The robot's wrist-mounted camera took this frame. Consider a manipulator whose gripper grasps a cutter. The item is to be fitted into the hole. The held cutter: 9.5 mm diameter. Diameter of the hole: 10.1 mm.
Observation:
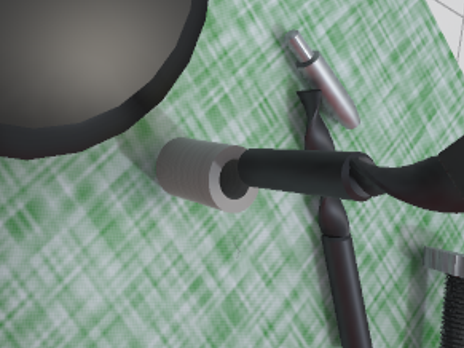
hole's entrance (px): (235, 179)
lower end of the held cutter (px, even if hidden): (251, 167)
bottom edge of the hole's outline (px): (232, 199)
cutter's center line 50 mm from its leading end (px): (413, 181)
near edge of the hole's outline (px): (219, 175)
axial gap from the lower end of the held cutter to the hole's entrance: 2.9 mm
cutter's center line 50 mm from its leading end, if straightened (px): (433, 202)
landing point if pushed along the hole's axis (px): (244, 165)
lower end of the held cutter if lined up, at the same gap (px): (242, 180)

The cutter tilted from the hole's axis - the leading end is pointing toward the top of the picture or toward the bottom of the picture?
down

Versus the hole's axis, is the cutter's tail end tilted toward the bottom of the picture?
no

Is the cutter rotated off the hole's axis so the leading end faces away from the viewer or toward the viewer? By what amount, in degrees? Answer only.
away, 6°

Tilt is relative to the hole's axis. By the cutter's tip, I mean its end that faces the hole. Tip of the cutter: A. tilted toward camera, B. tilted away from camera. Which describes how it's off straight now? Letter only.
B

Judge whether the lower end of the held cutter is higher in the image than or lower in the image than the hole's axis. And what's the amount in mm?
higher, 3.6 mm

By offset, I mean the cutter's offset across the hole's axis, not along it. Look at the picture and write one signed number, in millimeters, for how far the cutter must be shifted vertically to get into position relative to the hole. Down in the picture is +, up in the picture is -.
+3.6 mm

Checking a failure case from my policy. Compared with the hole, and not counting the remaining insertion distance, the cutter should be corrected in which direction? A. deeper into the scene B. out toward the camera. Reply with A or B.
B
